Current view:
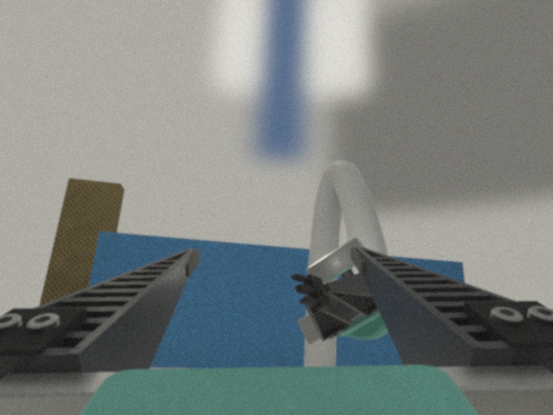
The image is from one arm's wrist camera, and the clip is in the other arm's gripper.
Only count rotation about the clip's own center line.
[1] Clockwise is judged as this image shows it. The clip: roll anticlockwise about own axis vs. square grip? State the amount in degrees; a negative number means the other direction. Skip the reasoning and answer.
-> -7
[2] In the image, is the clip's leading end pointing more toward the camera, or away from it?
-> toward
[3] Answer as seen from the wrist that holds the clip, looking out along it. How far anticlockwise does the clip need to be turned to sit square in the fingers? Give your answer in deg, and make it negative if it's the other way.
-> -7
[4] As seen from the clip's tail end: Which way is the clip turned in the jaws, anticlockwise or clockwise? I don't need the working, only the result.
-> anticlockwise
